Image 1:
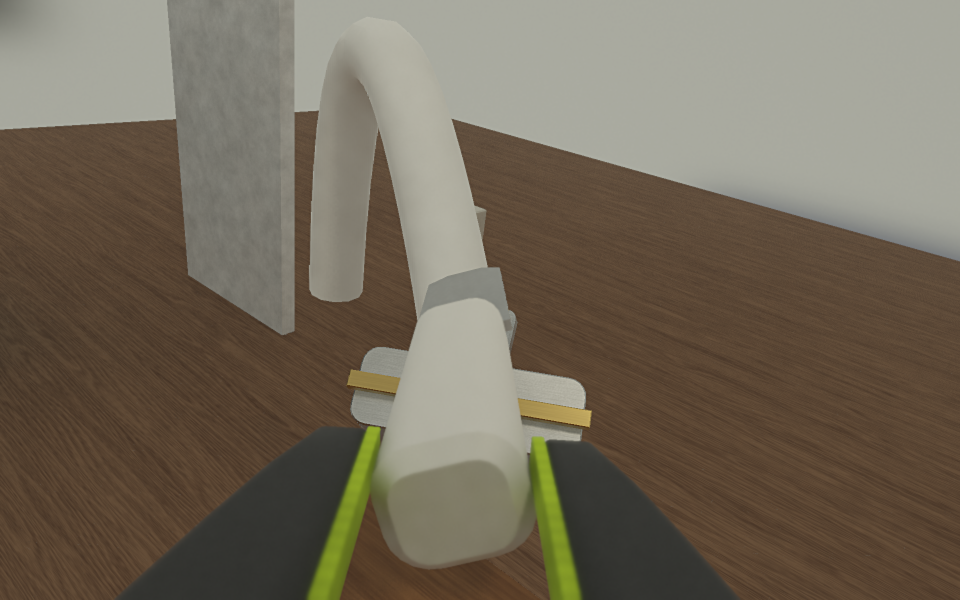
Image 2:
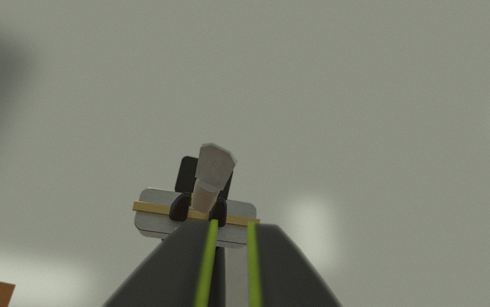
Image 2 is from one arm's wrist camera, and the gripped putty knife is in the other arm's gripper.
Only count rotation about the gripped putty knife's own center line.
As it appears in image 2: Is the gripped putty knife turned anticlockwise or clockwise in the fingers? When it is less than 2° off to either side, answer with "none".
clockwise

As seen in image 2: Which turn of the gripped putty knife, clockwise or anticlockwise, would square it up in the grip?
anticlockwise

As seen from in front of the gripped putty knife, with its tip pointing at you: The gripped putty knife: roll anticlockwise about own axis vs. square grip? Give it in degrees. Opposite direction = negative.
-18
